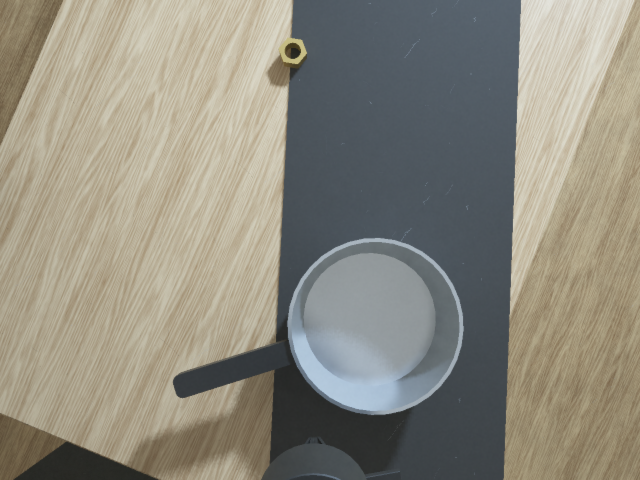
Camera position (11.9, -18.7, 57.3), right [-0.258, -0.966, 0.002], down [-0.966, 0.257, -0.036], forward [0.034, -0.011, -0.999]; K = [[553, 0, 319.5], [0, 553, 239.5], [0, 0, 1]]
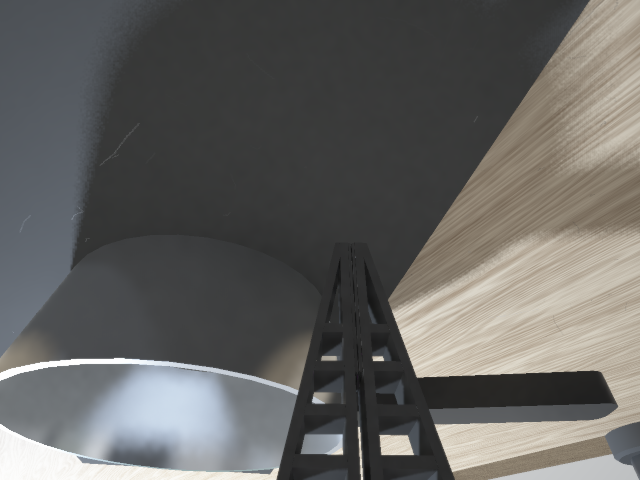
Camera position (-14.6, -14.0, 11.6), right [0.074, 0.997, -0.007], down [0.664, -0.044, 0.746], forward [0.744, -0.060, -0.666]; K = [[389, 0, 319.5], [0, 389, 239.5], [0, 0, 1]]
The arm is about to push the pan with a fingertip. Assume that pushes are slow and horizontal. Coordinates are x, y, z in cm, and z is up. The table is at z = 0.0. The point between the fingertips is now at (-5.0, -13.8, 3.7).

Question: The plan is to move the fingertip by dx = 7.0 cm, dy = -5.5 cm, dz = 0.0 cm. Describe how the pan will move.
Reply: It slides along with almost no turn.

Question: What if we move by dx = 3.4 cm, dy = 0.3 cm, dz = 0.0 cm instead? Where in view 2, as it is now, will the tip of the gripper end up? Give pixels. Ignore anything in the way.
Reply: (357, 312)

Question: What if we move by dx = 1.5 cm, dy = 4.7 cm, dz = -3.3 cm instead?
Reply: (466, 209)

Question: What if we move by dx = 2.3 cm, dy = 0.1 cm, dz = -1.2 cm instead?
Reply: (350, 269)

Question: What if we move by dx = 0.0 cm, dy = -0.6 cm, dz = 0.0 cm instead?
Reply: (329, 257)
